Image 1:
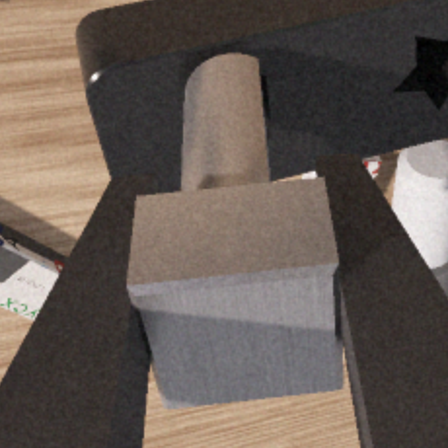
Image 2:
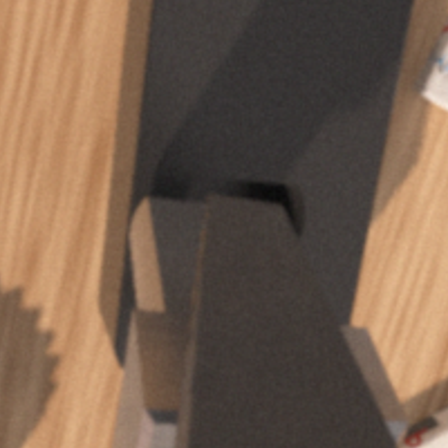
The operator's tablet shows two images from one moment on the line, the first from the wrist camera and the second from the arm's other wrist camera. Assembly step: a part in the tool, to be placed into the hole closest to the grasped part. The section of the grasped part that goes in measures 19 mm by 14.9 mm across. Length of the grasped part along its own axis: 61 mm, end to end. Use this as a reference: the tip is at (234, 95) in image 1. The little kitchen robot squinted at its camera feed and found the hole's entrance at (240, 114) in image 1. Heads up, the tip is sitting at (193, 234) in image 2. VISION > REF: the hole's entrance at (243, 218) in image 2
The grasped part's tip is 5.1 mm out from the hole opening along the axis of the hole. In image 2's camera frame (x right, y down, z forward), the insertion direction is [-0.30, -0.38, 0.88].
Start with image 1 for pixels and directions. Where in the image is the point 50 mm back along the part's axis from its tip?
(242, 287)
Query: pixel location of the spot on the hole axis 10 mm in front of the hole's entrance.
(253, 144)
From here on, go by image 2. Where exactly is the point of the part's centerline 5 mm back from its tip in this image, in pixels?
(197, 251)
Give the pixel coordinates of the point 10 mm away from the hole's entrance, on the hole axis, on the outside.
(260, 237)
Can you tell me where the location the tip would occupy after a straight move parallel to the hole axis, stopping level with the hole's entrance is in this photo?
(186, 224)
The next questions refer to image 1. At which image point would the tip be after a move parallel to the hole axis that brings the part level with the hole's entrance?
(228, 81)
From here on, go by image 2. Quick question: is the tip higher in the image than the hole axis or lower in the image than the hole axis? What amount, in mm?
0 mm
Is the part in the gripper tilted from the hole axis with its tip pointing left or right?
Right
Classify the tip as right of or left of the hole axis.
Left
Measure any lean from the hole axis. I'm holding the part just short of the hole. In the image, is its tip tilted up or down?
Up
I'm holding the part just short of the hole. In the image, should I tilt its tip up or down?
Down
